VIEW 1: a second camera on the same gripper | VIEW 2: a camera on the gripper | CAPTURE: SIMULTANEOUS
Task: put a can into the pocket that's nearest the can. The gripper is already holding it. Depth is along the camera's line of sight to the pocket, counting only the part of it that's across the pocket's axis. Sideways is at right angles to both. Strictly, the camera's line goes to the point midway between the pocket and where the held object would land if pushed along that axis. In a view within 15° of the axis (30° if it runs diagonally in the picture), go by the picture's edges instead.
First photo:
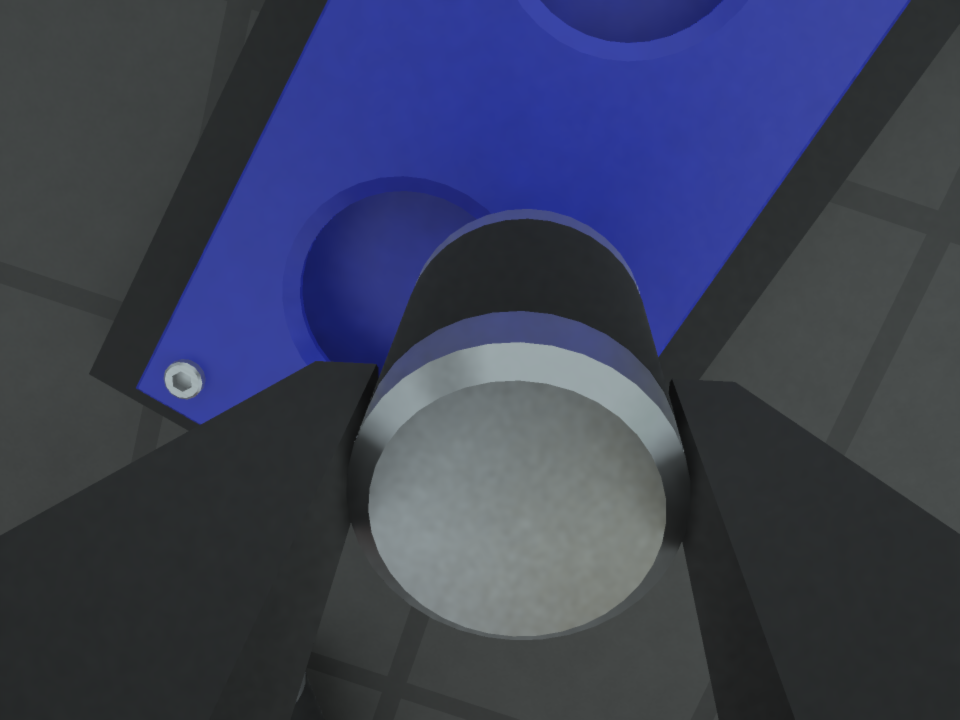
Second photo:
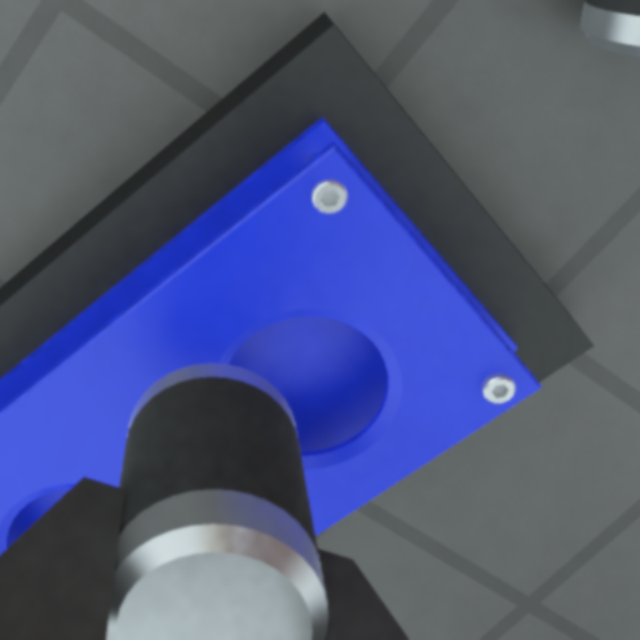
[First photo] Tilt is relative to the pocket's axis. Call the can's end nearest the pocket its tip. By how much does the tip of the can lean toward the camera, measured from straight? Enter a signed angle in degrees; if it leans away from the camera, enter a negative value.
3°

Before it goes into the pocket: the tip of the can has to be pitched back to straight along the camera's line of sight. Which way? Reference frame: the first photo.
Away from the lens

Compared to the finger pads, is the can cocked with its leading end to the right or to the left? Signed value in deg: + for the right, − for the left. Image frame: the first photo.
0

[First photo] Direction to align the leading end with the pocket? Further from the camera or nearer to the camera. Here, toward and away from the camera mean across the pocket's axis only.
Further

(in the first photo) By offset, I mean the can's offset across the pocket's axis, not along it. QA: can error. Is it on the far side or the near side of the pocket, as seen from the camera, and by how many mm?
Near side, 8.4 mm

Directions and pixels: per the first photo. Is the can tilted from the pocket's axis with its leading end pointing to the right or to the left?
Left

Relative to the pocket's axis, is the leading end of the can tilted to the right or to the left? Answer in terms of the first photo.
Left
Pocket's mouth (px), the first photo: [404, 302]
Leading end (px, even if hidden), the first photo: [525, 316]
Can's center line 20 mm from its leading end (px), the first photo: [522, 391]
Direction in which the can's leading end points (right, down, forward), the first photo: [0.07, -0.39, 0.92]
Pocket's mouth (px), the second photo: [306, 392]
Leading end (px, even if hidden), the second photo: [212, 431]
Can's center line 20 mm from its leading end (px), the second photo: [212, 512]
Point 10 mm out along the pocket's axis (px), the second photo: [313, 428]
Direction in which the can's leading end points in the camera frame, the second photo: [0.00, -0.33, 0.94]
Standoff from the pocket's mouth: 14.3 mm
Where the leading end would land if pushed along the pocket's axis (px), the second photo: [211, 380]
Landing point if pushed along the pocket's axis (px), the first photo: [531, 285]

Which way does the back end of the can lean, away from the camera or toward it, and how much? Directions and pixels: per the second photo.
Toward the camera, 5 degrees.

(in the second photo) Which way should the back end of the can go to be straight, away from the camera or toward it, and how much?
Away from the camera, 5 degrees.
